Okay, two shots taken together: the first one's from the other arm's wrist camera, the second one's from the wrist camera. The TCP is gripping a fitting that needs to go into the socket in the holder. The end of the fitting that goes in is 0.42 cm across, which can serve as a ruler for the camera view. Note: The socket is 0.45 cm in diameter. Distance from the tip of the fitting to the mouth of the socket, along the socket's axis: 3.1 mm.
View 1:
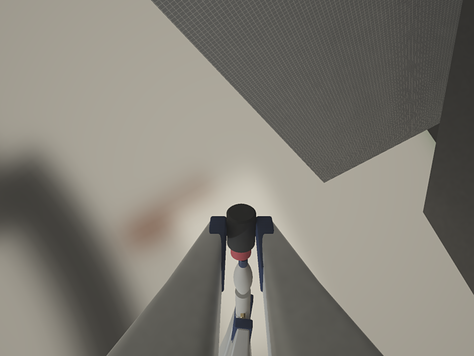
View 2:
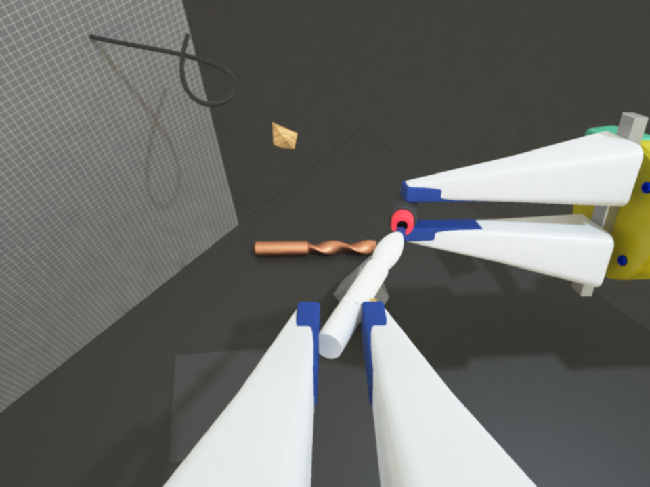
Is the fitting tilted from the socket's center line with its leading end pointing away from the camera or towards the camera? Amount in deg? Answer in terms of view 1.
towards, 12.3°
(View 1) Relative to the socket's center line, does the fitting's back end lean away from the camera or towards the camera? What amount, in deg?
away, 12.3°
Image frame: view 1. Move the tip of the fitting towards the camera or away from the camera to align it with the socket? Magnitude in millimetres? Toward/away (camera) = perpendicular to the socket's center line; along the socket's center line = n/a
0 mm
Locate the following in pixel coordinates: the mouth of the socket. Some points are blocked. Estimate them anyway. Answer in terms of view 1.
(240, 253)
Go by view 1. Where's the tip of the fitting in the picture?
(243, 257)
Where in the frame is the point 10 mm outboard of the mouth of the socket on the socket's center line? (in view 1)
(240, 268)
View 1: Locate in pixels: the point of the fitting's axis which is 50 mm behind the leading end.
(242, 303)
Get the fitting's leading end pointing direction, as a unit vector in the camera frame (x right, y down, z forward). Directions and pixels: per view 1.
[-0.01, -0.66, -0.75]
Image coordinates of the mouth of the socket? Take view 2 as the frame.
(402, 225)
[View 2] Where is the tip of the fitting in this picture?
(401, 231)
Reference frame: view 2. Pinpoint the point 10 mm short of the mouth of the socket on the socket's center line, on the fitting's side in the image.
(401, 236)
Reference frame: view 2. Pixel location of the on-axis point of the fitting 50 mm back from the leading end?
(362, 292)
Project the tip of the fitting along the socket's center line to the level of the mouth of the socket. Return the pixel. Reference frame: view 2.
(401, 228)
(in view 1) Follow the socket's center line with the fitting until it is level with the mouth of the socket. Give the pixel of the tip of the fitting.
(243, 253)
